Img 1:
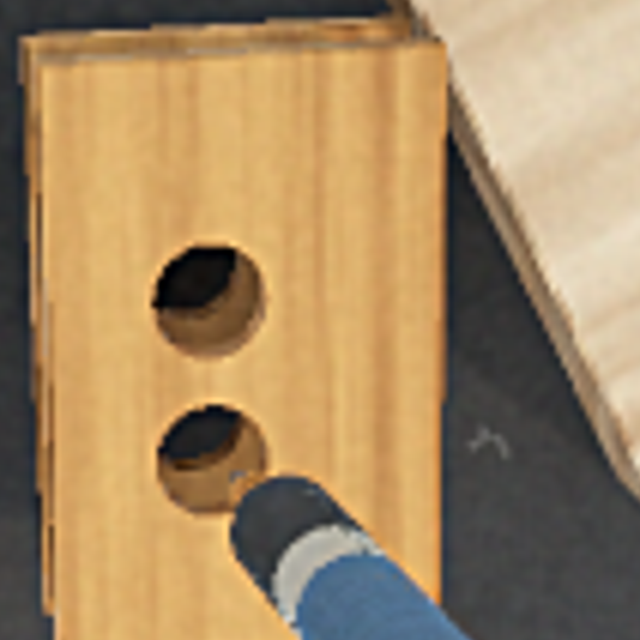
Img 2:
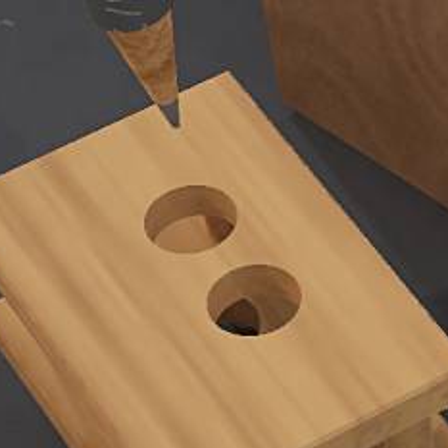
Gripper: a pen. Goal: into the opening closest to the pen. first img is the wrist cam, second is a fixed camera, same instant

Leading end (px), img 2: (176, 125)
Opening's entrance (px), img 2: (190, 219)
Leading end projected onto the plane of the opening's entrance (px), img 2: (201, 235)
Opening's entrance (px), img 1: (212, 461)
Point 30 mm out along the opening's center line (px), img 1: (257, 553)
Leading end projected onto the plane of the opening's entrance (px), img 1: (214, 430)
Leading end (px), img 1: (236, 474)
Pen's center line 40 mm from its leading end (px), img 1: (357, 613)
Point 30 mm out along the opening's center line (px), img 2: (140, 1)

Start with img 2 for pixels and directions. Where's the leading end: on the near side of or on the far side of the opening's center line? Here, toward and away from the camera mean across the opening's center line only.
Near side

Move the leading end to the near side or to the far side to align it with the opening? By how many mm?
Far side, 2.5 mm

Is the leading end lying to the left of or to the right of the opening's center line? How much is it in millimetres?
Right, 0.7 mm

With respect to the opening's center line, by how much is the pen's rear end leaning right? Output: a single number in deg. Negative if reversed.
-4.8
